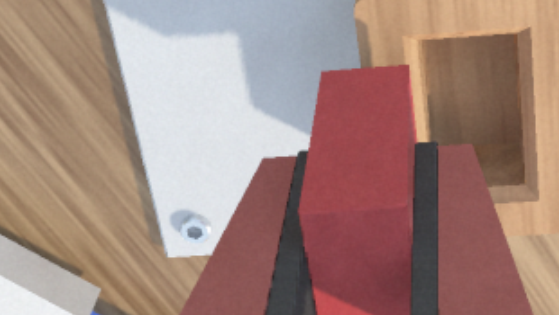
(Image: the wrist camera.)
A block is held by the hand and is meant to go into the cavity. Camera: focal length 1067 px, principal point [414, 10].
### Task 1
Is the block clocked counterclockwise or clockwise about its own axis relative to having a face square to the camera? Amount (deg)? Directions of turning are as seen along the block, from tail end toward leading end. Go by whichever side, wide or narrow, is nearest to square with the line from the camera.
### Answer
counterclockwise, 9°
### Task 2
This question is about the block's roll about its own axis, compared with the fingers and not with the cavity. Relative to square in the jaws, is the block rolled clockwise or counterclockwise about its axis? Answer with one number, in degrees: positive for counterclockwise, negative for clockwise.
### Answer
0
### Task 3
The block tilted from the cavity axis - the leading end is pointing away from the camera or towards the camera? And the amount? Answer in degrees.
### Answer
0°
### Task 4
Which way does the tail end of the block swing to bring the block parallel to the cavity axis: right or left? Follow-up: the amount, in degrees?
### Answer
left, 1°
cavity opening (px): [473, 121]
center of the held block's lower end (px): [374, 140]
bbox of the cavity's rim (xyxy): [416, 39, 526, 197]
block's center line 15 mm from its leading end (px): [369, 221]
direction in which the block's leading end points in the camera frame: [0.00, -0.44, 0.90]
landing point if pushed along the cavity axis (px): [376, 123]
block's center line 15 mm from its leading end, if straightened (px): [367, 221]
